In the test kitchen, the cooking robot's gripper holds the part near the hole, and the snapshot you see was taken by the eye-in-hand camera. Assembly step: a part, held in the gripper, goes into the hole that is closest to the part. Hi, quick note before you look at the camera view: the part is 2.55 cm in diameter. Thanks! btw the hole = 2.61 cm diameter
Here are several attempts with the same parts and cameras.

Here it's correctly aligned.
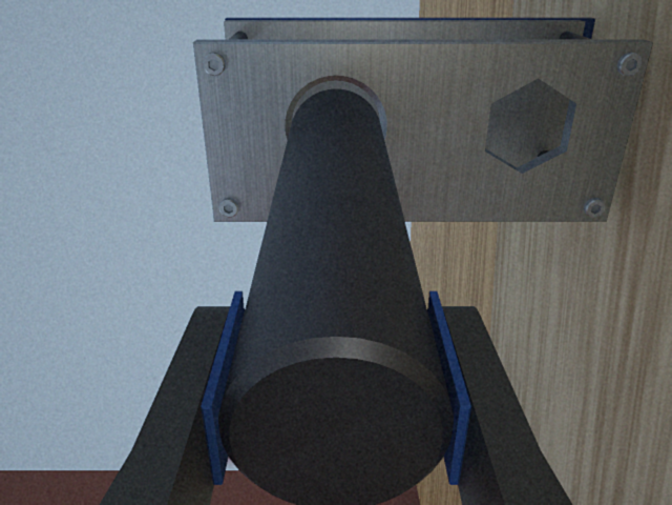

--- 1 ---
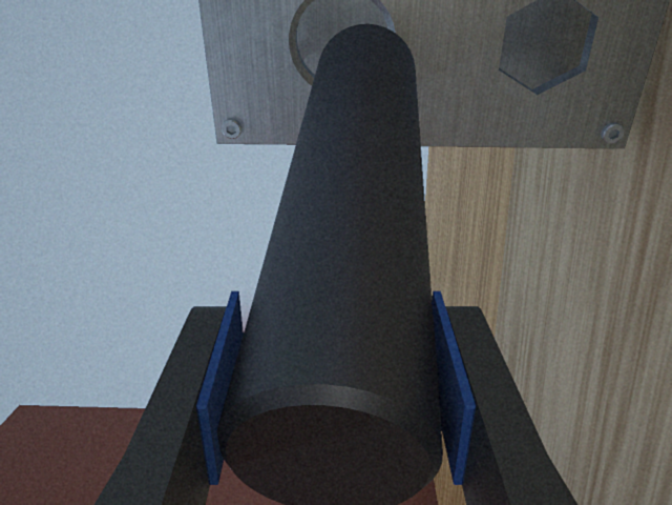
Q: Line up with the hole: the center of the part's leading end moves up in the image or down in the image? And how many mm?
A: Up, 4.5 mm
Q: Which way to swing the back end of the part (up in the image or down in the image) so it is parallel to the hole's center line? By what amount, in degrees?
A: Up, 6 degrees
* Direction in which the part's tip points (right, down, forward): [0.08, -0.64, 0.76]
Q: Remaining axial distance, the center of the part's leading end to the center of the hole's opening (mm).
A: Hard to tell from nearly end-on: about 0 to 15 mm. A side view would help.

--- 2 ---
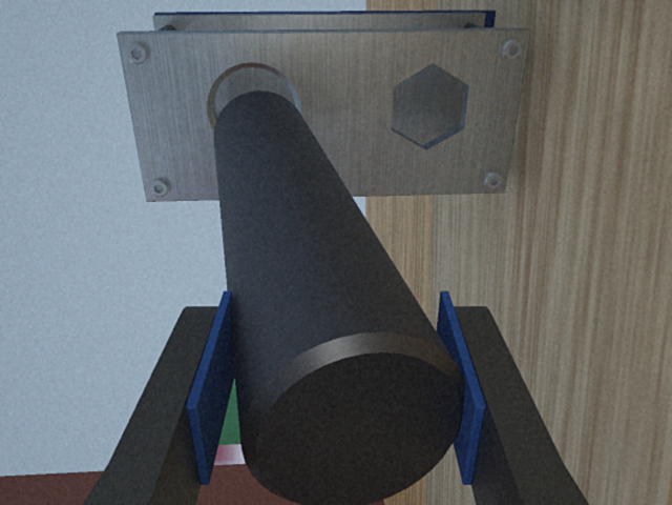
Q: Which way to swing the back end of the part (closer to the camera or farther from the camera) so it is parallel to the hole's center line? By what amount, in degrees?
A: Farther, 2 degrees
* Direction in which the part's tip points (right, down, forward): [-0.21, -0.47, 0.86]
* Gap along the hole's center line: 25.4 mm
